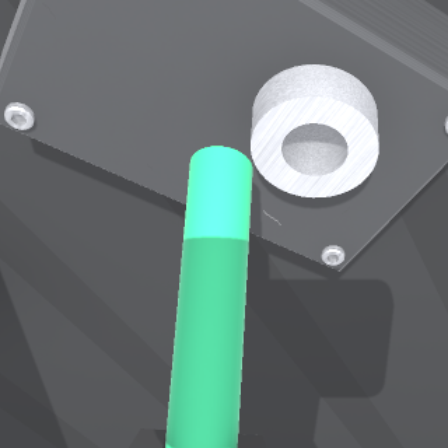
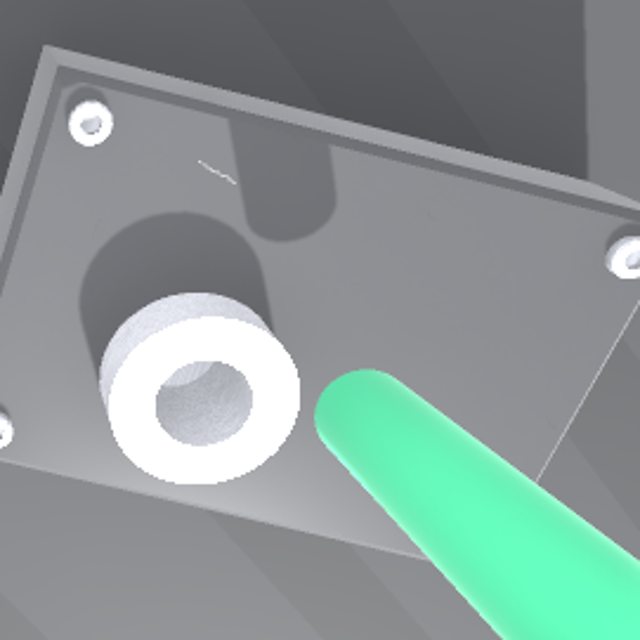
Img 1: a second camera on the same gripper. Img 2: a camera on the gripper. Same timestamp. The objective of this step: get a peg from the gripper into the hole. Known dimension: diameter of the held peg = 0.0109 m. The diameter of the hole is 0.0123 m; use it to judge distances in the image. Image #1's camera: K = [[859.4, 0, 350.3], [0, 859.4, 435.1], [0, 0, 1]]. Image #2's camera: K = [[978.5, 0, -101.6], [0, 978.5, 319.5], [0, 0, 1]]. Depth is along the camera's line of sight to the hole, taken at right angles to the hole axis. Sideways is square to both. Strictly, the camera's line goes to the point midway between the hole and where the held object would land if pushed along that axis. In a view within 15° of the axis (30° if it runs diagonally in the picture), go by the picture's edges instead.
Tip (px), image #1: (221,167)
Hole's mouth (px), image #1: (314,150)
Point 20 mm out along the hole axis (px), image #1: (314,231)
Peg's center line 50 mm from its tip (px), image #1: (202,430)
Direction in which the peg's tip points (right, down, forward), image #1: [0.00, -0.93, 0.37]
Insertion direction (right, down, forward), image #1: [-0.01, -0.87, 0.50]
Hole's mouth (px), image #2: (203,404)
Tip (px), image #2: (362,414)
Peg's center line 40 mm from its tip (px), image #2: (554,588)
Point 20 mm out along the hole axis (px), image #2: (247,489)
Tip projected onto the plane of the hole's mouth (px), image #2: (339,386)
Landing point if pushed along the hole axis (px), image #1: (224,138)

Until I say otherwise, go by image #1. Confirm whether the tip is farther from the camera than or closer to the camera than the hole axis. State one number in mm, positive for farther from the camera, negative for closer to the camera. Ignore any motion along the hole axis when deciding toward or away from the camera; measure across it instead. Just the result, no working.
-1

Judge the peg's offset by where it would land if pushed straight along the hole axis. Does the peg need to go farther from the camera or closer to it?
Farther from the camera, by 1 mm.

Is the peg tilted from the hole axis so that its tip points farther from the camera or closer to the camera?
Closer

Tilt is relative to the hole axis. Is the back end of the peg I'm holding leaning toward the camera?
No.

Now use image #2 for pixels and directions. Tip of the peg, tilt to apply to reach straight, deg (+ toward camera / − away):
7.8°

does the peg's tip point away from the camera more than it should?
yes
